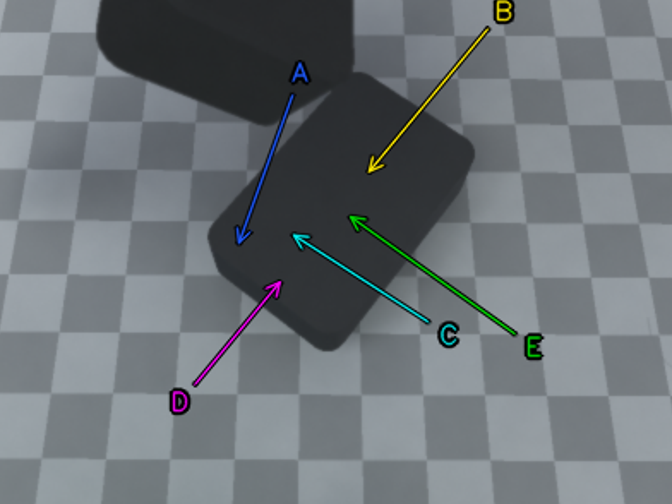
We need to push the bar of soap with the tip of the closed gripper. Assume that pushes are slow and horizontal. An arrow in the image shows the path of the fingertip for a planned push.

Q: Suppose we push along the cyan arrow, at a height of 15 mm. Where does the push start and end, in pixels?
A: From (428, 321) to (293, 235)

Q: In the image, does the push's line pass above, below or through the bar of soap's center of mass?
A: Below it

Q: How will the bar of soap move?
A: It slides, and turns clockwise by about 35° (seen from above).
